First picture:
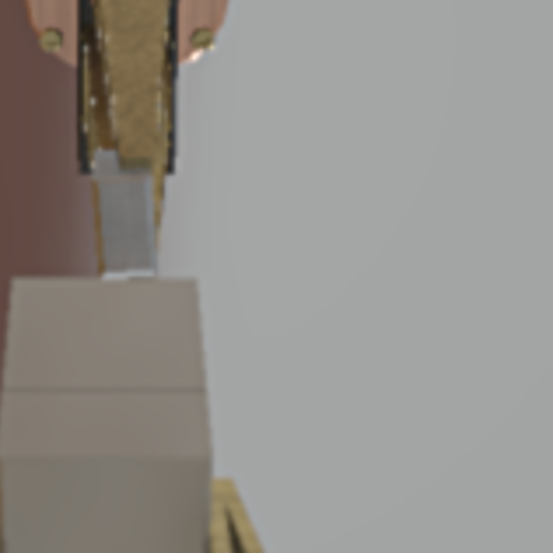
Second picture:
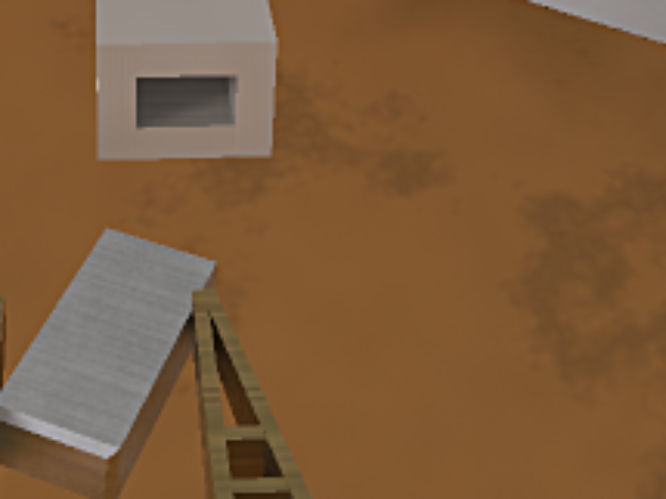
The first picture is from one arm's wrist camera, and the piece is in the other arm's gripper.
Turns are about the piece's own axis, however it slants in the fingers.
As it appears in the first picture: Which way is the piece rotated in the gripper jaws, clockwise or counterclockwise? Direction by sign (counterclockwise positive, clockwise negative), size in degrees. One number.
4
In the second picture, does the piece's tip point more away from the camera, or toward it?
away
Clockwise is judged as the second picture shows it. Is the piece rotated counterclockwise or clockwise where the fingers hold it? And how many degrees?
4° clockwise
